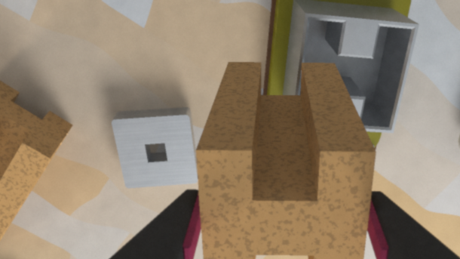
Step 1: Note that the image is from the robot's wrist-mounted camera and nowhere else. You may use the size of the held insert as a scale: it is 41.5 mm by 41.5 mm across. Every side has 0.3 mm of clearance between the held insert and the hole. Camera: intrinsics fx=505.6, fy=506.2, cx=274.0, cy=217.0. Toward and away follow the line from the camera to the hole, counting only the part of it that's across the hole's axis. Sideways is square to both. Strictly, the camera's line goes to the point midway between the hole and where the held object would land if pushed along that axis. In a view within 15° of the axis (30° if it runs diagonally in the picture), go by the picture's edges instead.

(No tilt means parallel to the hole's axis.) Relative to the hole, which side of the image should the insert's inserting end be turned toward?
Left
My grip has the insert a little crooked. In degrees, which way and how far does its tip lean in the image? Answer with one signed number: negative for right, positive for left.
-3°
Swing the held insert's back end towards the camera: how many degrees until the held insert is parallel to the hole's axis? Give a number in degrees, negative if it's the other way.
-4
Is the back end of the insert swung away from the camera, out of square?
No
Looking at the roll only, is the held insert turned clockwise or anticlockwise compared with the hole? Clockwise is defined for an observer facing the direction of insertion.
anticlockwise
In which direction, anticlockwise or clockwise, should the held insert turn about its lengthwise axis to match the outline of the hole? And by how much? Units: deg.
clockwise, 5 degrees
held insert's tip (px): [280, 114]
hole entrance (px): [352, 77]
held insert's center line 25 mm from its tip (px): [281, 135]
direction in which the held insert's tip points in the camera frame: [0.00, -0.49, 0.87]
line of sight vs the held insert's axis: 18 degrees
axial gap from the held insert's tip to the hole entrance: 9 mm
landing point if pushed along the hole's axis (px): [278, 106]
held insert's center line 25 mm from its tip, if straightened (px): [287, 137]
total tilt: 6 degrees
